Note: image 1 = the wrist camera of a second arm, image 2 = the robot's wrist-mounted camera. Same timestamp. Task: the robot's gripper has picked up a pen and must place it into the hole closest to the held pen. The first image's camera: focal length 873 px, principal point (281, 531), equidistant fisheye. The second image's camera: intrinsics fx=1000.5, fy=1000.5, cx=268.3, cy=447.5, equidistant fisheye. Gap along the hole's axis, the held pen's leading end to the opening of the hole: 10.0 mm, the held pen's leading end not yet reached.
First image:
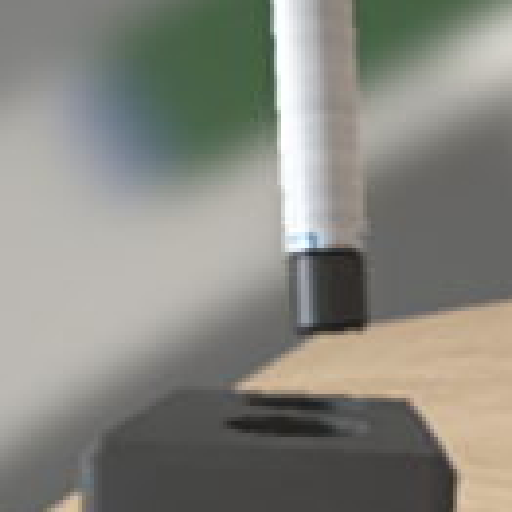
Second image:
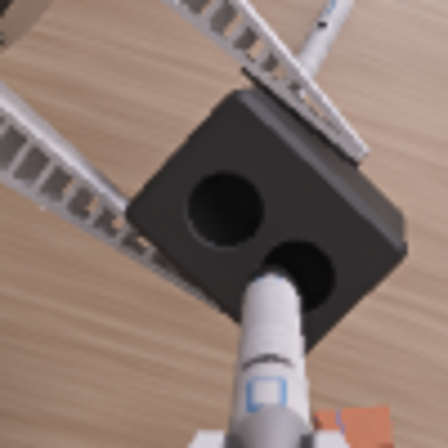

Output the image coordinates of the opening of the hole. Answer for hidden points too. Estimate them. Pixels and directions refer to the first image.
(303, 402)

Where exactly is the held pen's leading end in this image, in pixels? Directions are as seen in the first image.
(330, 333)

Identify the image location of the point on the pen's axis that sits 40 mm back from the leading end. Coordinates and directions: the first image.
(316, 53)

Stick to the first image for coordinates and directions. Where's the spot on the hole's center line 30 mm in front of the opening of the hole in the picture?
(311, 188)

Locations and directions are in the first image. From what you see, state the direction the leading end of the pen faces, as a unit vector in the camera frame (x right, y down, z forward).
[0.05, 0.98, 0.19]

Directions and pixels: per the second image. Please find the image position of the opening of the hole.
(296, 277)

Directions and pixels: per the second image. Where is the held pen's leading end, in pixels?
(270, 290)

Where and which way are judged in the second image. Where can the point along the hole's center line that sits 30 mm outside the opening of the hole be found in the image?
(281, 311)

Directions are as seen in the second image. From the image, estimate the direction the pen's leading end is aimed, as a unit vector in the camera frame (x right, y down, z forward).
[0.00, -0.37, 0.93]

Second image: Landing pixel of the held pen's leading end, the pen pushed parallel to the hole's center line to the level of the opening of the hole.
(276, 280)

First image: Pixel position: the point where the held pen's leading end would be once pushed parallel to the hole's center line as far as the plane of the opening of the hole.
(327, 406)

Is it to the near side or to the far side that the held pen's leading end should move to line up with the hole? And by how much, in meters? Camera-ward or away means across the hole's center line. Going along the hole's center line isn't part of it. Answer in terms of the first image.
Far side, 0.003 m

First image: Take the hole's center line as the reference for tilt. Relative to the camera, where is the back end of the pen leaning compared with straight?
Away from the camera

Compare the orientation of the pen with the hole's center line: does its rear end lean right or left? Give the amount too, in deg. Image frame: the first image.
Left, 5°

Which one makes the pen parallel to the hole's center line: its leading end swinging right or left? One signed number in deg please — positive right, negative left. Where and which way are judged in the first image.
-5

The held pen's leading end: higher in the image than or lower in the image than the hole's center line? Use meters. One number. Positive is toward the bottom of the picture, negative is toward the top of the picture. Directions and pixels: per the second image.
0.001

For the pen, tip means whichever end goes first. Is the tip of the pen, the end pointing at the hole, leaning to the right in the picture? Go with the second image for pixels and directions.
No

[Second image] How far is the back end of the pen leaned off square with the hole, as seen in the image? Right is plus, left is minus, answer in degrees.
7°
